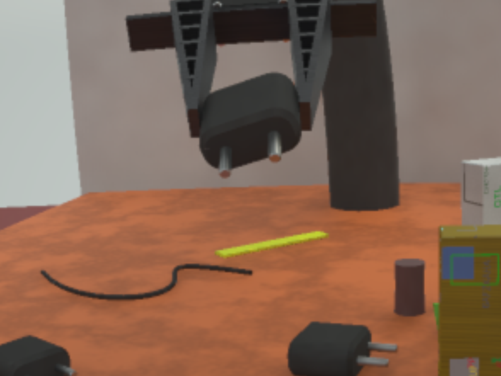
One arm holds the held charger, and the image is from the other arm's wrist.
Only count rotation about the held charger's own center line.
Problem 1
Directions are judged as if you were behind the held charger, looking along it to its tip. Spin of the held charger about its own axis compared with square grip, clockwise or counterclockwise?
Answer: Clockwise
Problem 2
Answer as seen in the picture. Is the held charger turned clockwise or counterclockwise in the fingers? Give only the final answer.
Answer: Counterclockwise
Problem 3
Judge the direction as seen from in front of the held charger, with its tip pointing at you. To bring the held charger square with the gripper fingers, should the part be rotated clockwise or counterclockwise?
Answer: Clockwise
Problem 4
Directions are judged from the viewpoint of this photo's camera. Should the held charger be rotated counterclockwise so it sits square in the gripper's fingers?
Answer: No
